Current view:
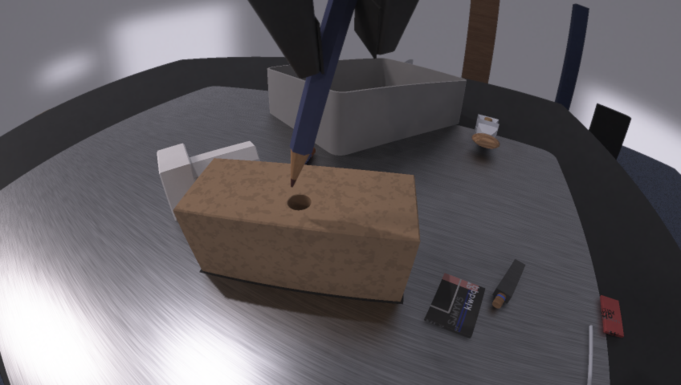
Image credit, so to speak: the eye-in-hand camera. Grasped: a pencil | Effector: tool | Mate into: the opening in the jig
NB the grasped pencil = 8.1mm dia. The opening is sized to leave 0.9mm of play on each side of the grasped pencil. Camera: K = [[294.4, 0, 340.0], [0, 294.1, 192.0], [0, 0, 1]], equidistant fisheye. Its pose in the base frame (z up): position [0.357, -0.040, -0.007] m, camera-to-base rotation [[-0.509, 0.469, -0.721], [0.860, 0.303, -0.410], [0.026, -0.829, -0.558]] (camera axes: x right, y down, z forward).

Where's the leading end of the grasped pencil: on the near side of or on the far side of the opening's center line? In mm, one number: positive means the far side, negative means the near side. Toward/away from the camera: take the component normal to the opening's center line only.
-5.4

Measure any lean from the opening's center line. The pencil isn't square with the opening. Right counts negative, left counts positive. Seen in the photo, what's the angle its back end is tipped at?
-16°

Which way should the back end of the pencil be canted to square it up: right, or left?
It should be canted left.

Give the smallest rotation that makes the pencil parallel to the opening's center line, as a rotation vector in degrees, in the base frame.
[10, 12, -1]

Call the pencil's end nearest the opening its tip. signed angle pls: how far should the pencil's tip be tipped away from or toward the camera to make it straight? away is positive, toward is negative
+3°

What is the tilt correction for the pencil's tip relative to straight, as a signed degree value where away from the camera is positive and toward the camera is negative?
+3°

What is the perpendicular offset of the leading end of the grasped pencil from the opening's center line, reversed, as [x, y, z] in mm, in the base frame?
[-5.6, -1.8, 0.5]

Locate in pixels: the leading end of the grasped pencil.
(291, 186)

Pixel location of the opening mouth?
(299, 201)

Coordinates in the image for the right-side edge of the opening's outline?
(311, 200)

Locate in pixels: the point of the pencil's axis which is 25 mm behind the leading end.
(306, 125)

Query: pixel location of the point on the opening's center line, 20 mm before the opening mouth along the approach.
(295, 160)

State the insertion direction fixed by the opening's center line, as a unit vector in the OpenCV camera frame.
[-0.01, 0.78, 0.63]

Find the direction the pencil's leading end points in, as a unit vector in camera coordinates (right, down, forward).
[-0.28, 0.80, 0.53]

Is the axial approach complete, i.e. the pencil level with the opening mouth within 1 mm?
no

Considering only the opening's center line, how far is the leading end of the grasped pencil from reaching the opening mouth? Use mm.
12.4 mm

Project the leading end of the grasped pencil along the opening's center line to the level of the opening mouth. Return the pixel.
(294, 211)

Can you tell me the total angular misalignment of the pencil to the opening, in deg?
16
